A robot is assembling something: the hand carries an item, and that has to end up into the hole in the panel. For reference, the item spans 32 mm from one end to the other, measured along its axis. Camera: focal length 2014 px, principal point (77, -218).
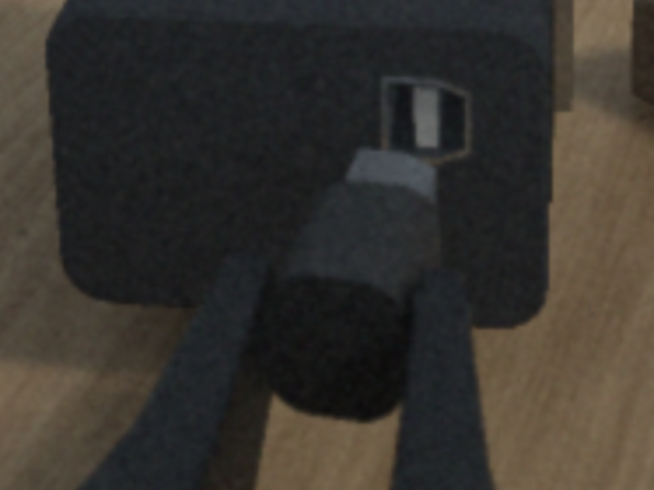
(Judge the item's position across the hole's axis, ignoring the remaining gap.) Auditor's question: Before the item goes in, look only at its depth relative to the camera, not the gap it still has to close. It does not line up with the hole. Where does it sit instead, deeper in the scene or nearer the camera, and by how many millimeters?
Deeper in the scene, 3.3 mm
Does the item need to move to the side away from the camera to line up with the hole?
No
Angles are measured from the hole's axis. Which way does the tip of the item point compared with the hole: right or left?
Right
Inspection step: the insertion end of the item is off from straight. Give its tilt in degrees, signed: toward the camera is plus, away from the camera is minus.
-5°
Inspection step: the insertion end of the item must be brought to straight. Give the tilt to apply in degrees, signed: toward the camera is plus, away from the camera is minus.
5°
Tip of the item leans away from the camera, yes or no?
Yes
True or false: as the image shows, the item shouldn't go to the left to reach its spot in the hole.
True
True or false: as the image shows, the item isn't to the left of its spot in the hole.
False
